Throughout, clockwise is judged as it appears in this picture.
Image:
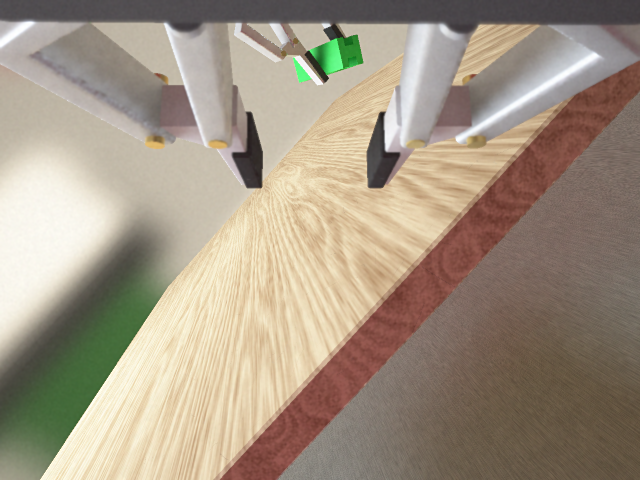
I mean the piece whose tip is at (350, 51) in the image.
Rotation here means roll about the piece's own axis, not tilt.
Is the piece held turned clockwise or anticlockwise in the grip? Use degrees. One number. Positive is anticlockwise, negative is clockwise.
-29
